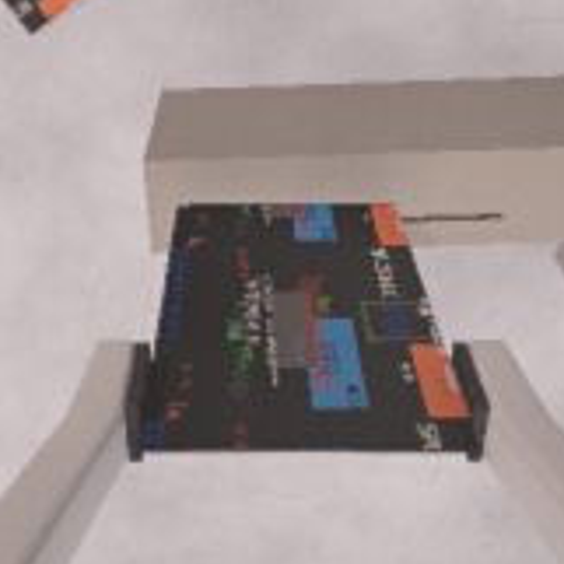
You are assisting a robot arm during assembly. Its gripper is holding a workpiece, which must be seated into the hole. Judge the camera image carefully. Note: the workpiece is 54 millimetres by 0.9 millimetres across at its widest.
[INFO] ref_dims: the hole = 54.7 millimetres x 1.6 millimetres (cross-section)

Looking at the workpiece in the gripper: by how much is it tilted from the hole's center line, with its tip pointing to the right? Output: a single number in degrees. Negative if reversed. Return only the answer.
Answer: 0

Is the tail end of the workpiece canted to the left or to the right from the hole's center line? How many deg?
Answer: 0°

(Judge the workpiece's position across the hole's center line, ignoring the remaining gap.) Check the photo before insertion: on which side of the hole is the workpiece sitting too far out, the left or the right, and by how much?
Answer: The left, 26.1 mm

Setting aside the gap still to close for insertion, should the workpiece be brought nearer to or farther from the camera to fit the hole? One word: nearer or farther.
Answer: farther

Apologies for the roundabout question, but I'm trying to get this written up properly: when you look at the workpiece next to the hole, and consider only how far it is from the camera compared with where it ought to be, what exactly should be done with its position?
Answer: Move it farther from the camera

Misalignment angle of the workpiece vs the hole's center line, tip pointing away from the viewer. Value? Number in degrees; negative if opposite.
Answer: 0
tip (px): [286, 205]
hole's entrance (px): [395, 219]
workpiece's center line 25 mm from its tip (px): [290, 256]
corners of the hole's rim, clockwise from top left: [292, 220], [500, 213], [499, 219], [292, 225]
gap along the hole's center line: 5.6 mm
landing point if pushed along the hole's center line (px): [285, 195]
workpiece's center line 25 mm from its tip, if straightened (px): [290, 257]
